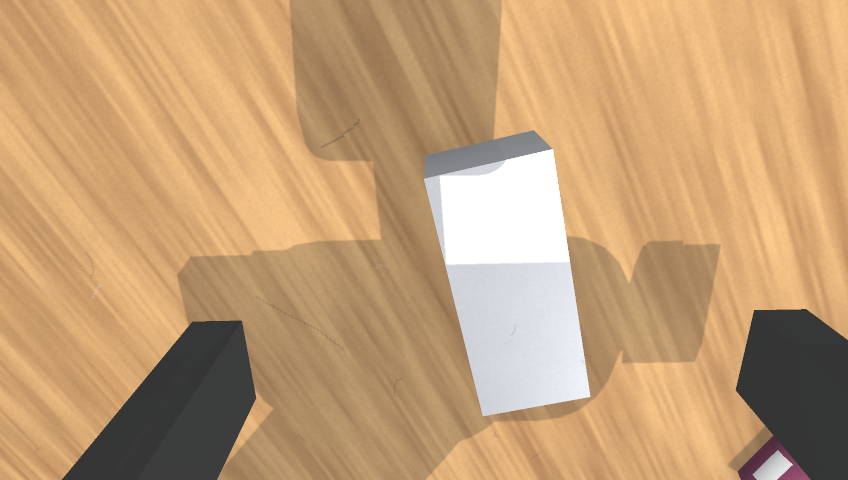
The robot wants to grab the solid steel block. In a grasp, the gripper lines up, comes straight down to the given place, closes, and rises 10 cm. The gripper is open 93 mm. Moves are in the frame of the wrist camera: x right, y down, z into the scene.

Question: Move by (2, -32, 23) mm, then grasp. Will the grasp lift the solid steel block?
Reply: Yes

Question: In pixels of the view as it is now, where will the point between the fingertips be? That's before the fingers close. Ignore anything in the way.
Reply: (489, 193)

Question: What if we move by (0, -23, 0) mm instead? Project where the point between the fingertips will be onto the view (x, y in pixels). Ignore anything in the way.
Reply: (493, 232)

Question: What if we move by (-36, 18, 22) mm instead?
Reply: (323, 408)

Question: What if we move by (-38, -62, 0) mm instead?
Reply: (295, 29)

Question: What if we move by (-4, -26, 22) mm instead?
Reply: (462, 222)

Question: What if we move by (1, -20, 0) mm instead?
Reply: (495, 246)

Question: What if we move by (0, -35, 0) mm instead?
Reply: (493, 167)
